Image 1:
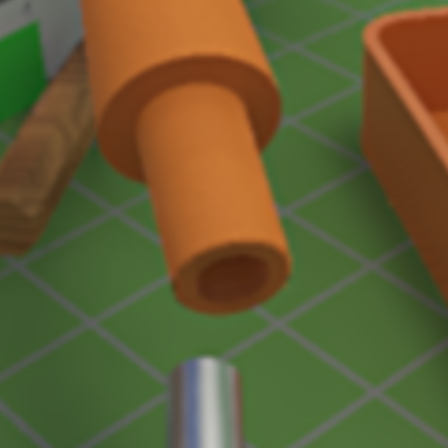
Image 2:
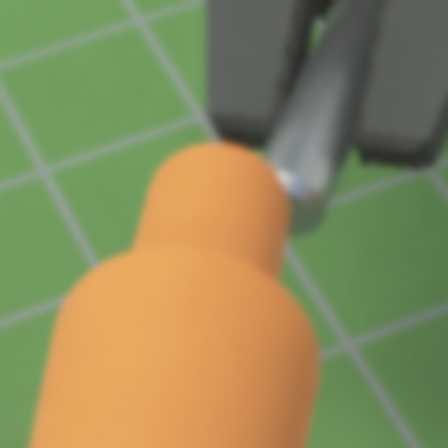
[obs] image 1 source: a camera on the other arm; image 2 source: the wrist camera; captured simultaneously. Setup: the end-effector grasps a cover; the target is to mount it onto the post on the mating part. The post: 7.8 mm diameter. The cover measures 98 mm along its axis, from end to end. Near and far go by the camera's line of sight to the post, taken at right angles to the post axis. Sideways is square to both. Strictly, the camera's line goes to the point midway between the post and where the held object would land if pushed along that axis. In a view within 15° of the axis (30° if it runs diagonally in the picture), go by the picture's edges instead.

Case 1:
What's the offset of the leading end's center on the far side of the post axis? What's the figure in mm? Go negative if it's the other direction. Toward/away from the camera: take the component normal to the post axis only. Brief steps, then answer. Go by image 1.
Image 1: leading end at (232, 279), post at (203, 374)
Image 2: leading end at (220, 204), post at (280, 213)
Let g be the gap along the axis, d the offset away from image 1's camera, and s the offset to the right in image 1
s ≈ 3.4 mm
In image 1 it looks 9.7 mm out along the axis: 0.77 g - 0.63 d + 0.01 s = 9.7
In image 2 it looks 1.5 mm out along the axis: 0.66 g + 0.7 d + 0.26 s = 1.5
Solving: g = 7.5 mm, d = -6.2 mm
Answer: -6.2
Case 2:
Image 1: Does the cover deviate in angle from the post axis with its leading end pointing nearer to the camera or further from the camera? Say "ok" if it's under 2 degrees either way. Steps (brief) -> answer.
Leading end at (232, 279)
30 mm back along its center line: (180, 85)
If it were straight, that would be at (225, 100)
The difference has a component of 20.3 px nearer to the camera
At about 6.54 px/mm, that's 20.3 / 6.54 = 3.1 mm
Its back end leans asin(3.1 / 30) = 6° that way, so its leading end points further from the camera
Answer: Further
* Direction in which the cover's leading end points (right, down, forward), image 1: [0.22, 0.87, -0.43]
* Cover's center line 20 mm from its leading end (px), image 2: (191, 335)
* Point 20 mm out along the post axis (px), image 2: (219, 353)
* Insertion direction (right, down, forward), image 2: [0.16, -0.63, 0.76]
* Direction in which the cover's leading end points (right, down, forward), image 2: [-0.02, -0.56, 0.83]
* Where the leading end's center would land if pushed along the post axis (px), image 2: (243, 155)
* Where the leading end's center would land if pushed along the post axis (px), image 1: (235, 333)
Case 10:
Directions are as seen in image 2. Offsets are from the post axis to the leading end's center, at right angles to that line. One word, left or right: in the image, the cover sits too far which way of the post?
left
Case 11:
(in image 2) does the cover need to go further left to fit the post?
no
